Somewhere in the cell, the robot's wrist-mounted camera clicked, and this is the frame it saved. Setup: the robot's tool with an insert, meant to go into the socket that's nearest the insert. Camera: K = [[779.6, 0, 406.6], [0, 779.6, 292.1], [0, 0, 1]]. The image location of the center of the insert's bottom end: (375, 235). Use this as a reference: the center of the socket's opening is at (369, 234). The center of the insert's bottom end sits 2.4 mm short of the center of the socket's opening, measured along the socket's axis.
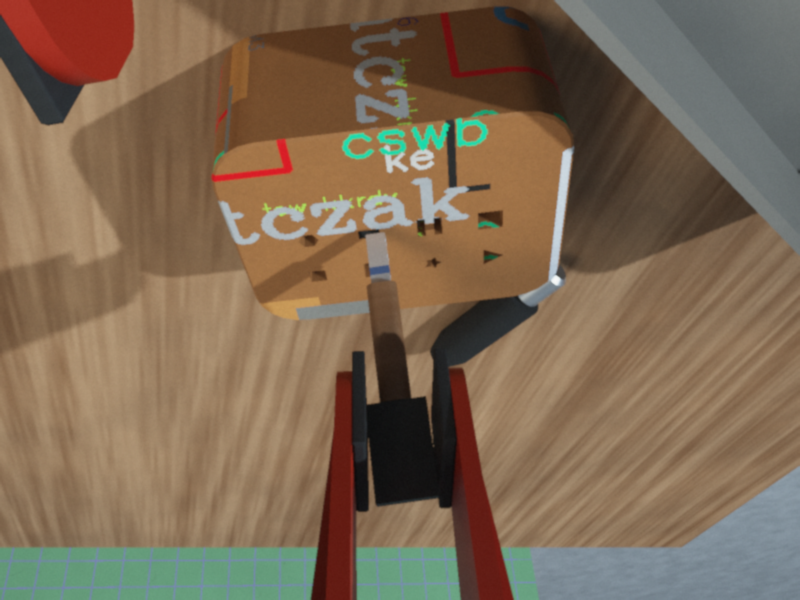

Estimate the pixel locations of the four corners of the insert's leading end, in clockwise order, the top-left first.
(365, 234), (384, 232), (385, 236), (366, 238)

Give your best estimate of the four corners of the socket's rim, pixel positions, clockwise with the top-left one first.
(357, 231), (379, 228), (380, 236), (359, 239)

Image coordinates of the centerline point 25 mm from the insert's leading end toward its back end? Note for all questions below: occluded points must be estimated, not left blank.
(390, 353)

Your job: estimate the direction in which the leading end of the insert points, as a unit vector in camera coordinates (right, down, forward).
[-0.13, -0.92, 0.37]

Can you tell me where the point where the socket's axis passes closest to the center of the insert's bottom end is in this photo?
(369, 242)

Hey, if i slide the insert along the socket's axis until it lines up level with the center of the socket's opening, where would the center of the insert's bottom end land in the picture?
(374, 226)

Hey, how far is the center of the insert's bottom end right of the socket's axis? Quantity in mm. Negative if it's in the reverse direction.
1.3

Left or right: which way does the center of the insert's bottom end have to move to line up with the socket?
Left

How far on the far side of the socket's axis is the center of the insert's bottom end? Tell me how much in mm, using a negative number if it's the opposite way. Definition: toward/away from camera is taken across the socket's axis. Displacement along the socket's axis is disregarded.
-2.2

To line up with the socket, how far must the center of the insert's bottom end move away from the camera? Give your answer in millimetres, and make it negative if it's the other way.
2.2

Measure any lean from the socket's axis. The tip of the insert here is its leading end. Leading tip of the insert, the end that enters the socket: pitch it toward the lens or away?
Away

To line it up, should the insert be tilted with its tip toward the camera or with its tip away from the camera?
Tilt it 15° with its tip away from the camera.

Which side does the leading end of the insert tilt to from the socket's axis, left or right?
Left

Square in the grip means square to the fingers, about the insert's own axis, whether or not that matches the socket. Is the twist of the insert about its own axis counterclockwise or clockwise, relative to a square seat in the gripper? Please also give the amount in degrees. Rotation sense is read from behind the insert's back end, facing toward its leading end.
6° counterclockwise

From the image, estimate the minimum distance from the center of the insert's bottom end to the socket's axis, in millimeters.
2.5
